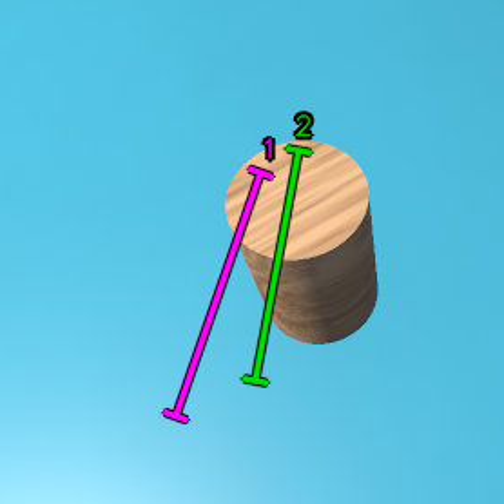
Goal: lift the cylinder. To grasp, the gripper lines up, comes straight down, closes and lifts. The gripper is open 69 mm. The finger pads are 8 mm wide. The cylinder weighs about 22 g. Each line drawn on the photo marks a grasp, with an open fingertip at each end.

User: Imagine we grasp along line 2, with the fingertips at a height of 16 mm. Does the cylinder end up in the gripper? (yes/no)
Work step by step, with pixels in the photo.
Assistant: Open fingertips: (255, 380) and (298, 150)
Way in: clear.
The fingers overlap it by 31 mm from their tips.
Width at the pads: 30 mm
Once gripped, the pads press on it about 15° from head-on.
Weight: about 22 g
Center of mass: (311, 249), 10 mm horizontally from the middle of where it's gripped
The pads can hold that.
Answer: yes
